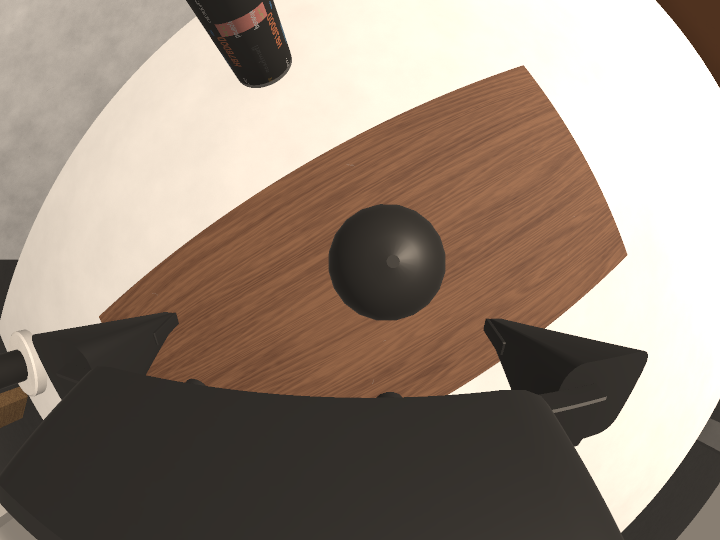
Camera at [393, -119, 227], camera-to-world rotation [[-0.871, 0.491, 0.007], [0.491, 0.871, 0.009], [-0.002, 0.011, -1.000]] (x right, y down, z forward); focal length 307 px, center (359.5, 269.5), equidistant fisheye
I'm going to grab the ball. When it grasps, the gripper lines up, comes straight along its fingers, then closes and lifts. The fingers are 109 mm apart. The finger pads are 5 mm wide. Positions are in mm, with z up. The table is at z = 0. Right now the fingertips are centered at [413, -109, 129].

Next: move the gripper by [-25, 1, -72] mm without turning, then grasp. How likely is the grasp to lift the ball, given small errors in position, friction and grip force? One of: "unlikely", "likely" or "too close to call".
too close to call
